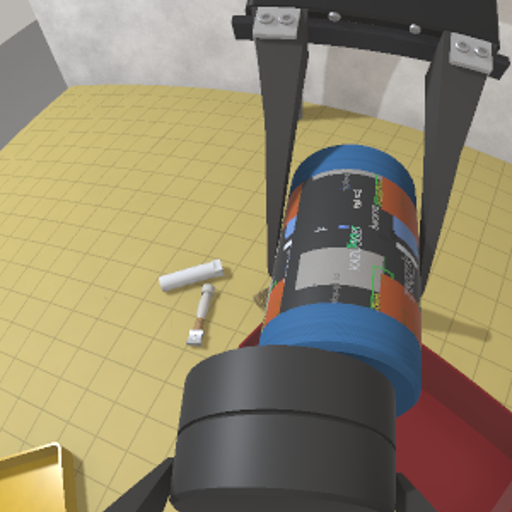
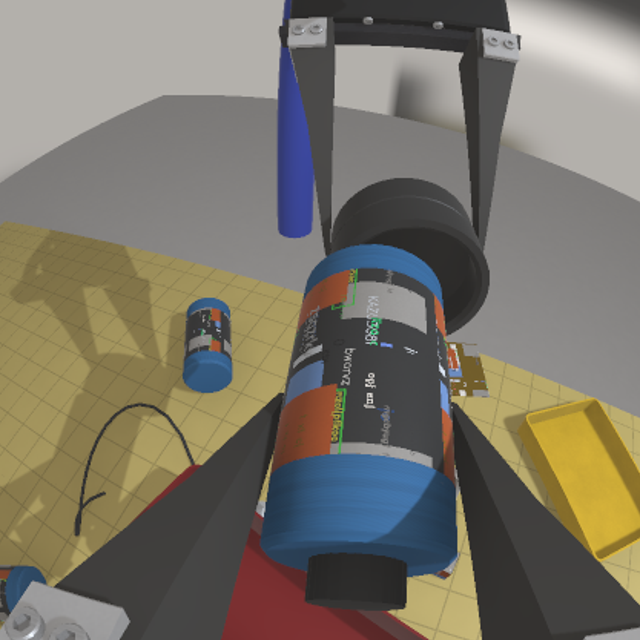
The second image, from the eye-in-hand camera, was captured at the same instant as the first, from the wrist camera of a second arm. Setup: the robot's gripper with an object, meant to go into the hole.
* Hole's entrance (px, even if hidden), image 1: (289, 397)
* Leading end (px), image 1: (336, 393)
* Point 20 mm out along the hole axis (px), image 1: (293, 342)
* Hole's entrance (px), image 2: (409, 289)
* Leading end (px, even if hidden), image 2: (373, 295)
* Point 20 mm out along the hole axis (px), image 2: (414, 322)
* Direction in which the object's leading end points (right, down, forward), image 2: [0.06, -0.85, 0.53]
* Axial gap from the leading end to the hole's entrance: 3 mm
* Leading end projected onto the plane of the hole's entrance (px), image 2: (373, 291)
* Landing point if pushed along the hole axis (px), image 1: (336, 402)
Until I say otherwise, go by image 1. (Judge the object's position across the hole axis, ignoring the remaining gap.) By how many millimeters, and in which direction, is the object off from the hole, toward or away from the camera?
2 mm away from the camera
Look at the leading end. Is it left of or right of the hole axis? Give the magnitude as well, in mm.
Right, 15 mm
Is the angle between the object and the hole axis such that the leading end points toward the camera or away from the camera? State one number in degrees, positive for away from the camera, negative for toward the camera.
-3
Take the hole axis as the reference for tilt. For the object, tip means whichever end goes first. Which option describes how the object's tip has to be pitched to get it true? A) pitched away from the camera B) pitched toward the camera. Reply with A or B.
A
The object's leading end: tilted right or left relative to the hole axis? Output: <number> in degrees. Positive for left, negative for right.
4
